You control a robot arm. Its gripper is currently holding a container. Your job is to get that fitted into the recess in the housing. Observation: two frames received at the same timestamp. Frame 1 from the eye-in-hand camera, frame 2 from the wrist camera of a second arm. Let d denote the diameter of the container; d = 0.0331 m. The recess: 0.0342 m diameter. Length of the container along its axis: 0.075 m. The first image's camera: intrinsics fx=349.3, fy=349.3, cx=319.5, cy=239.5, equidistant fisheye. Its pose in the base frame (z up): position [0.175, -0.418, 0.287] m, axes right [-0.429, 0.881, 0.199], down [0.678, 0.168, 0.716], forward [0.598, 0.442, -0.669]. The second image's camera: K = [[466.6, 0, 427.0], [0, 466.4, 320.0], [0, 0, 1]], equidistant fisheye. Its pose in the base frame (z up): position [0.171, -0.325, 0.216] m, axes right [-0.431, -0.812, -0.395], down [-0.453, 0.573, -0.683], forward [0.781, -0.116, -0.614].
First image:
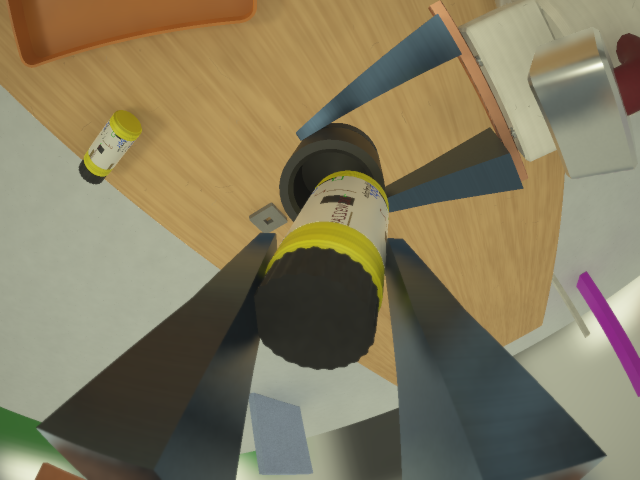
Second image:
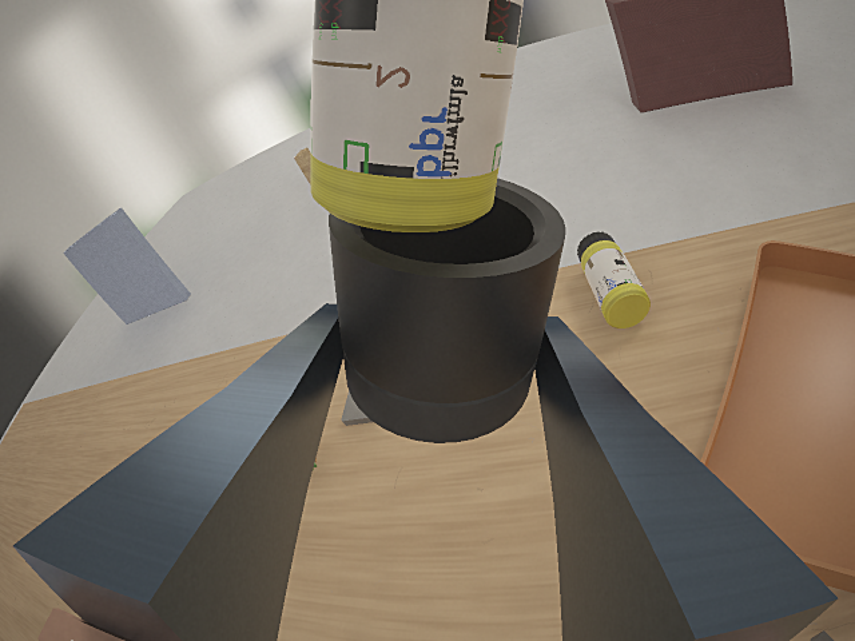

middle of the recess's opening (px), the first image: (331, 191)
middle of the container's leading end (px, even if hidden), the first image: (349, 206)
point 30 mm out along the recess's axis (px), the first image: (325, 222)
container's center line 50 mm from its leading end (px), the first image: (329, 270)
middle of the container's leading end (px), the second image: (401, 199)
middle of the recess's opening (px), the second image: (447, 212)
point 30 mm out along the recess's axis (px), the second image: (455, 56)
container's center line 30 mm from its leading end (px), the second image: (415, 34)
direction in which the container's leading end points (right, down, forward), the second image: [-0.09, 0.82, 0.57]
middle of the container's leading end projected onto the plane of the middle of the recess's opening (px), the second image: (401, 219)
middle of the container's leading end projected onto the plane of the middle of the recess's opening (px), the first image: (350, 203)
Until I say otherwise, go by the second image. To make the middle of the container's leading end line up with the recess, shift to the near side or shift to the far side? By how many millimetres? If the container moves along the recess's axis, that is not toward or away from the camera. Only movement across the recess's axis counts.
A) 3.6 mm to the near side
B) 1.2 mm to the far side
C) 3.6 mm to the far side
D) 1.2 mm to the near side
C
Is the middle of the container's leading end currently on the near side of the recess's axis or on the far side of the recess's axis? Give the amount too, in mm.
near side, 3.6 mm
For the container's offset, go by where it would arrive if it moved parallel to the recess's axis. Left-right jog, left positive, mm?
-8.7 mm
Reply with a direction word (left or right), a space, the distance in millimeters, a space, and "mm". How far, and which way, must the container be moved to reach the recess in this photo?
right 8.7 mm
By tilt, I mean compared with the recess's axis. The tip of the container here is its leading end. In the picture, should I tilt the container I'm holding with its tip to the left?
No
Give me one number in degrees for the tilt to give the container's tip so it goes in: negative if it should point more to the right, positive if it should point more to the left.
-4°
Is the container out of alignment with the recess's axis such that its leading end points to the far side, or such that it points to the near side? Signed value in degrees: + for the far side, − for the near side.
-4
